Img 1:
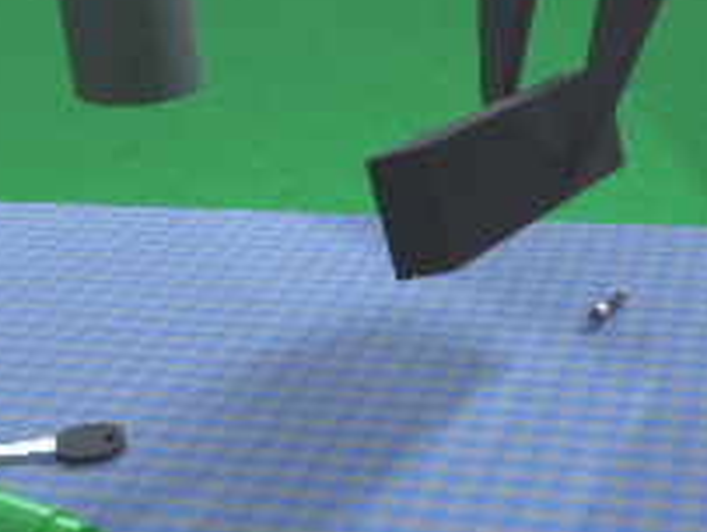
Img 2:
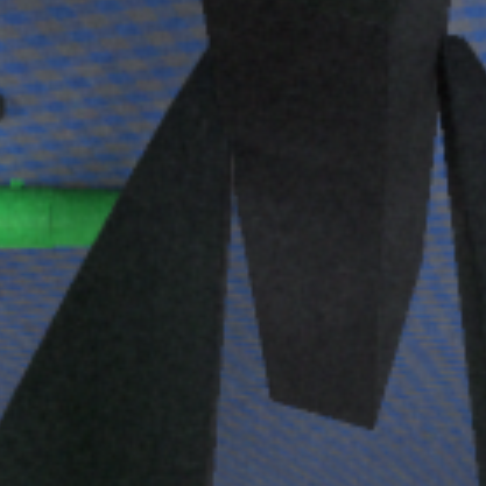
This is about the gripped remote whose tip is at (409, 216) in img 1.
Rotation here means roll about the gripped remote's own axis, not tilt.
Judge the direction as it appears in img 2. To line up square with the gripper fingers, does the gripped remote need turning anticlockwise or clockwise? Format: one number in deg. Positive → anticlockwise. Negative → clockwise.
16
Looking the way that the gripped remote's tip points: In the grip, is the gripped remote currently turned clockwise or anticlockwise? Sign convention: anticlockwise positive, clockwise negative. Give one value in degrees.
-16
